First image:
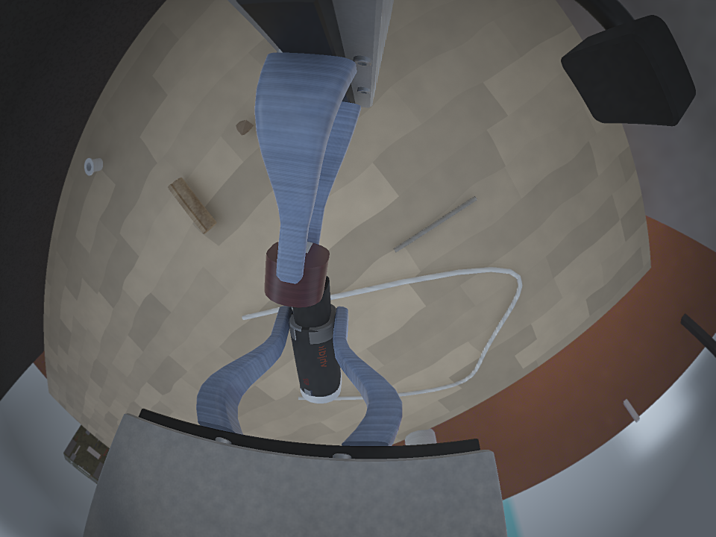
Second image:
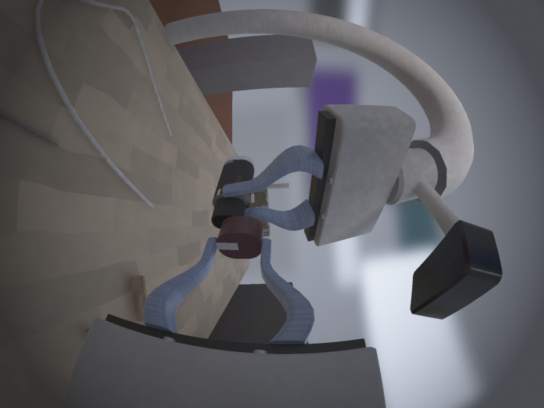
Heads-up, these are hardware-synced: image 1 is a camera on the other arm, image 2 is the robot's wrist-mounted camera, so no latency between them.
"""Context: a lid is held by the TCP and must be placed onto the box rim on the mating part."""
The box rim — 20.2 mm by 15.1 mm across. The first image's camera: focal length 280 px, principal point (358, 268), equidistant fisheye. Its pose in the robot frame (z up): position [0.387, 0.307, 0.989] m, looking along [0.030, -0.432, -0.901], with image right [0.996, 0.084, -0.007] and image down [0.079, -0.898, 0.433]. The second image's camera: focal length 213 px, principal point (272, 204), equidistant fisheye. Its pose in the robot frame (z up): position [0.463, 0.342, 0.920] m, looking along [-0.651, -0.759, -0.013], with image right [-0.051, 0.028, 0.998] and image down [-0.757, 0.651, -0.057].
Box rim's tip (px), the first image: (310, 283)
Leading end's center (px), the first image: (295, 289)
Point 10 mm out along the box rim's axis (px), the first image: (308, 260)
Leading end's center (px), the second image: (242, 229)
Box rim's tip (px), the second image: (226, 222)
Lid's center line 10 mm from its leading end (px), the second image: (240, 240)
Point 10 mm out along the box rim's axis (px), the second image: (224, 235)
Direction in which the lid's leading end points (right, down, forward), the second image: [0.03, -0.57, 0.82]
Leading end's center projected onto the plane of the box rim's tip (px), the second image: (242, 226)
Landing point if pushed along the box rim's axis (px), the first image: (295, 294)
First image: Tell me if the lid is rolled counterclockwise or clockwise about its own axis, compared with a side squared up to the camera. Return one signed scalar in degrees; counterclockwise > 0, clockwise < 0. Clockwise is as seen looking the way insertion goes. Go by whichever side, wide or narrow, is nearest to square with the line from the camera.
-9
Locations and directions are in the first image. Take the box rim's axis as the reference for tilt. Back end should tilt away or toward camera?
away
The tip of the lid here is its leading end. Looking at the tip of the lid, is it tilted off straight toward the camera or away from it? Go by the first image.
Away
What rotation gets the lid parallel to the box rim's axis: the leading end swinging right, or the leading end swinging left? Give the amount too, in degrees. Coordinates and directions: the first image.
11° right
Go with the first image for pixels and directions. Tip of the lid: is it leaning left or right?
Left.
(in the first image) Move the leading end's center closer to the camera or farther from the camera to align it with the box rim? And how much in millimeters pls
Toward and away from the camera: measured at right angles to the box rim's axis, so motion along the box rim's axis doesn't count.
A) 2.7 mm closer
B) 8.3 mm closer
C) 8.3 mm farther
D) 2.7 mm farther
C
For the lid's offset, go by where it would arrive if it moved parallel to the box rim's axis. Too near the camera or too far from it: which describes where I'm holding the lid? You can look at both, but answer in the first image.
Too near the camera.
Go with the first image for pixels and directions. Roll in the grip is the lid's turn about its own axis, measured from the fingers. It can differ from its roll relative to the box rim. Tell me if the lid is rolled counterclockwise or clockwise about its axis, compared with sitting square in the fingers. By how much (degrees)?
2° counterclockwise
